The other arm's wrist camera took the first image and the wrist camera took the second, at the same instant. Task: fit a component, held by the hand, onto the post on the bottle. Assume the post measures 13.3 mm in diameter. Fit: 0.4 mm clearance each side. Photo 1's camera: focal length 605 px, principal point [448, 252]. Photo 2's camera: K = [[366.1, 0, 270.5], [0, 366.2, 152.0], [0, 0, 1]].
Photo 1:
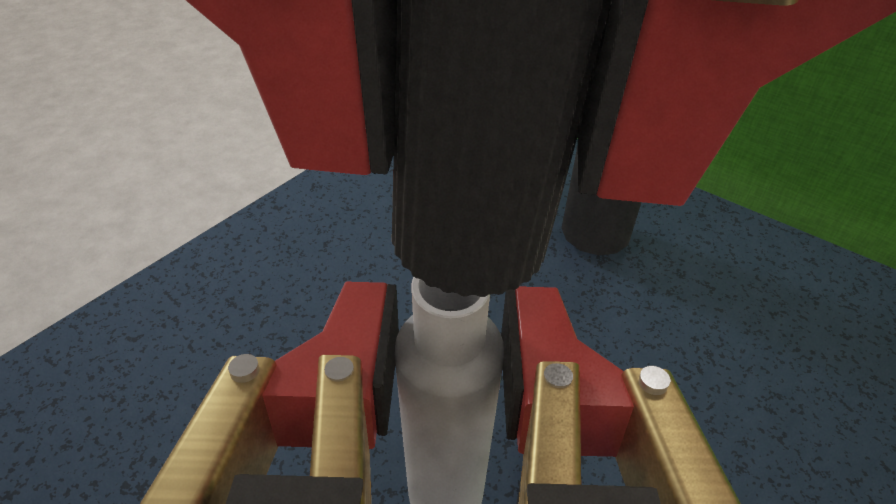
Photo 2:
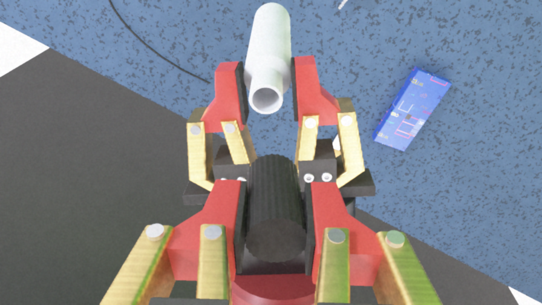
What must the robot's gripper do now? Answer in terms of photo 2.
Tilt the component's rear end 3° left and 5° farther from the camera, pivoting on its leading end. Shift the component 4.2 mm left and 14.5 mm closer to the camera. Then guide it straight on.
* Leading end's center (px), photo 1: [468, 239]
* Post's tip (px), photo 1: [451, 284]
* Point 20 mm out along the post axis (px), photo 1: [453, 197]
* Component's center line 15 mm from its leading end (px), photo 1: [484, 129]
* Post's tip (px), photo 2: [265, 99]
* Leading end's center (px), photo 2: [272, 174]
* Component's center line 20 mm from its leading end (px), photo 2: [274, 213]
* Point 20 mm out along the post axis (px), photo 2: [263, 128]
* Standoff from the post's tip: 27.5 mm
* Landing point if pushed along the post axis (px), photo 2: [274, 131]
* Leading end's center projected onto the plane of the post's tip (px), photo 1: [462, 362]
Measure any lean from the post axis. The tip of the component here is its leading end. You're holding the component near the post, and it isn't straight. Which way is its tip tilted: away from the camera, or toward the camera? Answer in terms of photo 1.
toward
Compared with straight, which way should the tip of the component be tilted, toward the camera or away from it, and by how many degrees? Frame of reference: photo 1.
Away from the camera, 4°
